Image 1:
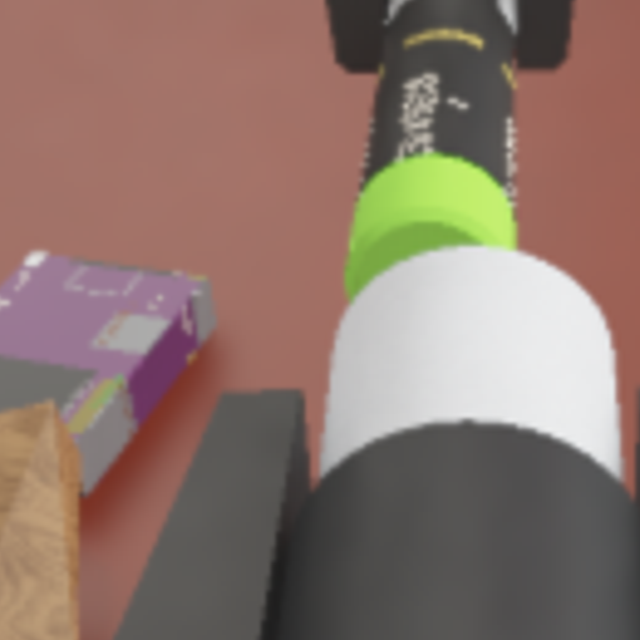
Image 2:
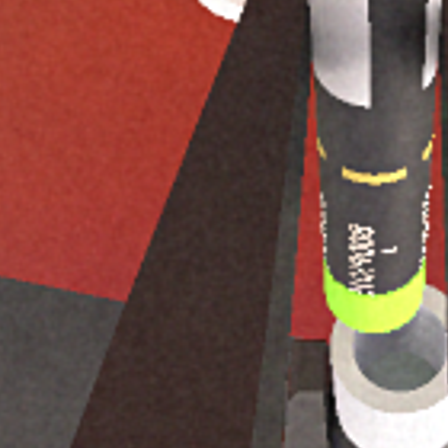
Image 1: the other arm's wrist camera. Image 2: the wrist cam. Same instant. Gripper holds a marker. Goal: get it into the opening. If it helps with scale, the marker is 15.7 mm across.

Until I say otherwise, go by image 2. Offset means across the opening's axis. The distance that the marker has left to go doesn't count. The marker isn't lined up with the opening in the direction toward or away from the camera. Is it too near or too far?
Too far

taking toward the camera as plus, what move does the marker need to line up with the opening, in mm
+2 mm

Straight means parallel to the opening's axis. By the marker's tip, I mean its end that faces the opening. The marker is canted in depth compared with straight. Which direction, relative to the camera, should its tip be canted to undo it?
Away from the camera
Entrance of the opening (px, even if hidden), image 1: (473, 365)
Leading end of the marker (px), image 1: (428, 287)
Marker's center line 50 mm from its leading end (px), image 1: (447, 75)
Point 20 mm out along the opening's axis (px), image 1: (474, 241)
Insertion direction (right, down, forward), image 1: [0.00, 0.60, -0.80]
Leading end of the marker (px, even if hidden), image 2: (374, 290)
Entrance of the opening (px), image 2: (400, 344)
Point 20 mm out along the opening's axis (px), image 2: (401, 292)
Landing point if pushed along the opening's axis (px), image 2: (375, 331)
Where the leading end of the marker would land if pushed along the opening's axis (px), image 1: (423, 388)

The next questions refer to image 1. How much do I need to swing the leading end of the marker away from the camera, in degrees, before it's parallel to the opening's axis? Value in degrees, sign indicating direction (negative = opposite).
4

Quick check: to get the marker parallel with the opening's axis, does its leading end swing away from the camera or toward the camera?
Away
